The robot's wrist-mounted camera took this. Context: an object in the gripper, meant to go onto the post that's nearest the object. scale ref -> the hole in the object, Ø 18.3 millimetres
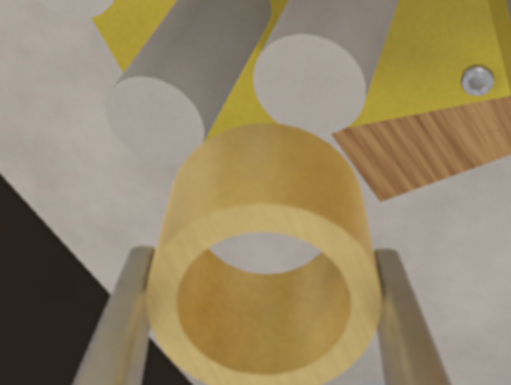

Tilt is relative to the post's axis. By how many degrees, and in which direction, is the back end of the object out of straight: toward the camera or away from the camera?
17°, toward the camera
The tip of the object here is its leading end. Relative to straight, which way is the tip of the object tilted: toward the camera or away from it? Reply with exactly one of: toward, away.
away
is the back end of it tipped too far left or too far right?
right
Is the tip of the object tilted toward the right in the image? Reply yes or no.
no
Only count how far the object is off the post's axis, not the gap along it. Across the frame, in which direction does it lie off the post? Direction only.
right
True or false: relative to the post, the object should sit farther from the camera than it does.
True
